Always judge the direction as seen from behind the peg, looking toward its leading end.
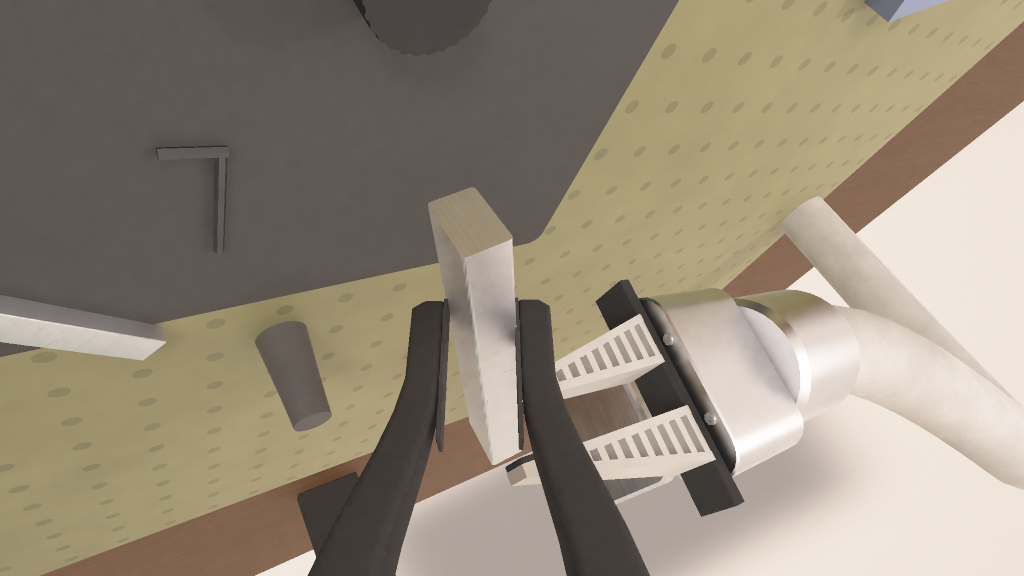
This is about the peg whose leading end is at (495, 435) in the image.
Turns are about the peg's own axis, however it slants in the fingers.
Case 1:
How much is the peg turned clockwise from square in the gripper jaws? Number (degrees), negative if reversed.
-27

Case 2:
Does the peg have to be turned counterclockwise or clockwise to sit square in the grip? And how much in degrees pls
Clockwise, 27°
